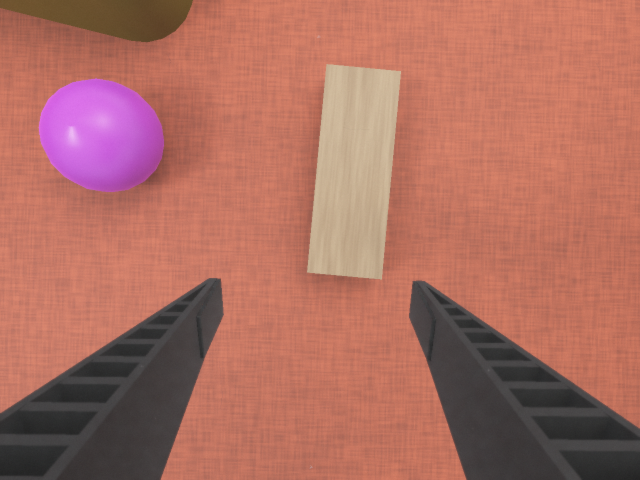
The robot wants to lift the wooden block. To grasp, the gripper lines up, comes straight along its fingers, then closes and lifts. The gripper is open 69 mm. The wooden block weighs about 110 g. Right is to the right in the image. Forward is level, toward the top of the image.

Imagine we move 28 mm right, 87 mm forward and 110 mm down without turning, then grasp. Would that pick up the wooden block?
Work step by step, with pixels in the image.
Open fingertips: [306, 138] and [412, 140]
Their height above the table: 16 mm
Way in: clear.
The fingers overlap it by 17 mm from their tips.
Width at the pads: 47 mm
Once gripped, the pads press on it about 5° from head-on.
Weight: about 110 g
Center of mass: [351, 175]
The pads can hold that.
Answer: Yes.

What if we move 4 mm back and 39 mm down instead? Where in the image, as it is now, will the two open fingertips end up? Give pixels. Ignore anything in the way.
[242, 293] and [390, 295]

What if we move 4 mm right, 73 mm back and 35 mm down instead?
[249, 446] and [400, 448]
